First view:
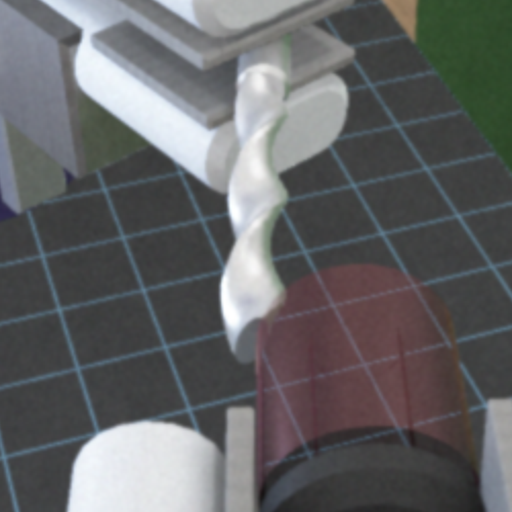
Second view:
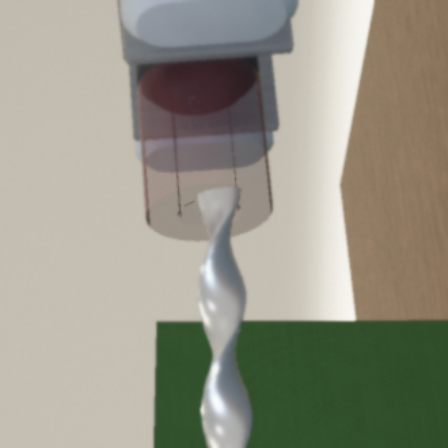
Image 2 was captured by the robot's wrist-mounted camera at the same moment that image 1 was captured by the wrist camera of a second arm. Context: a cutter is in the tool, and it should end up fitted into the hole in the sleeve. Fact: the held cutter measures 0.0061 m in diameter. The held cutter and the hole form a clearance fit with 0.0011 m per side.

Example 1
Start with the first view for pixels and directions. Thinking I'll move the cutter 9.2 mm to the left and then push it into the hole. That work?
Not yet. That move goes the wrong way. Swing the cutter's back end 2 degrees to the left and 2 degrees away from the viewer, pivoting on its leading end. Shift the cutter 9.2 mm to the right. Then slide it straight in.
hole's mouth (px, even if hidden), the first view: [355, 342]
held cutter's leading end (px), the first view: [251, 340]
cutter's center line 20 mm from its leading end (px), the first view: [258, 204]
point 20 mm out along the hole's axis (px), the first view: [343, 211]
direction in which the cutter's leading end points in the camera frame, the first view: [-0.02, 0.65, -0.76]
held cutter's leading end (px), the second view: [218, 193]
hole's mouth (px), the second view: [209, 214]
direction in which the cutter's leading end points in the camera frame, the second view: [-0.02, -0.98, 0.21]
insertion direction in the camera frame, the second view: [-0.06, -0.97, 0.25]
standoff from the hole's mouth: 1.6 mm
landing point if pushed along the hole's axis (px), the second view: [217, 181]
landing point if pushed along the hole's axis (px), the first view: [251, 352]

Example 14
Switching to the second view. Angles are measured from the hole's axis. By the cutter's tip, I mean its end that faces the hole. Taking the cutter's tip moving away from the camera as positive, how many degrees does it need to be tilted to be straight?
2°
